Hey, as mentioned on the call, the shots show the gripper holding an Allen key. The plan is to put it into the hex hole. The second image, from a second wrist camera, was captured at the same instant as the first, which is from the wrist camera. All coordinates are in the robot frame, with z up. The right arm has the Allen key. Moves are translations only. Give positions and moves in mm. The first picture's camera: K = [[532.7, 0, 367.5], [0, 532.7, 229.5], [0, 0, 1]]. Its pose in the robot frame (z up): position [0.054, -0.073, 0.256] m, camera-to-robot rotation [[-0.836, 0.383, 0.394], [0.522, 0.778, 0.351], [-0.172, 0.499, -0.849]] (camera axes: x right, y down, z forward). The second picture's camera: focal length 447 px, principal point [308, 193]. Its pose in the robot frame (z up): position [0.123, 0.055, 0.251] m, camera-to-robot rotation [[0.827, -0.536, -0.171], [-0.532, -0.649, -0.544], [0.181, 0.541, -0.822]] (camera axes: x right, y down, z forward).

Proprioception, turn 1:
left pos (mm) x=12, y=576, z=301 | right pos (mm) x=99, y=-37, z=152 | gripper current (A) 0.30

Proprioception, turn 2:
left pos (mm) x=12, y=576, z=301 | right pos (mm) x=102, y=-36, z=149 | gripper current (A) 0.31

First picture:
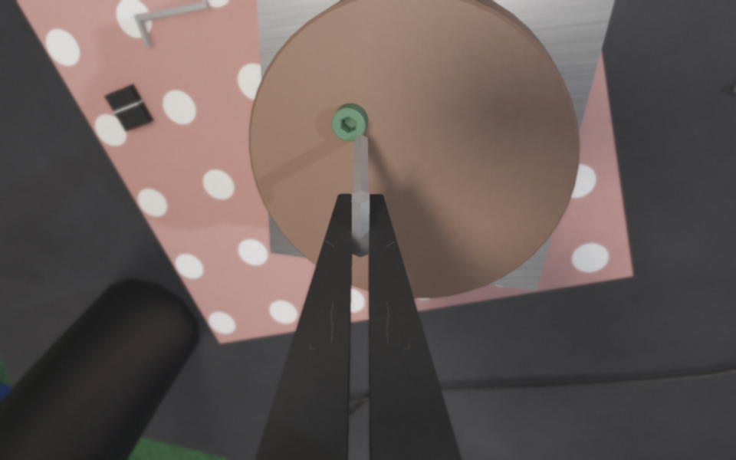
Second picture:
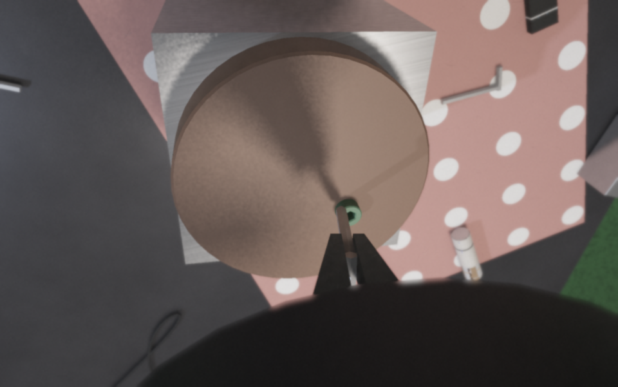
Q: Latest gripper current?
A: 0.31 A
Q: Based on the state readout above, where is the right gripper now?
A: x=102, y=-36, z=149
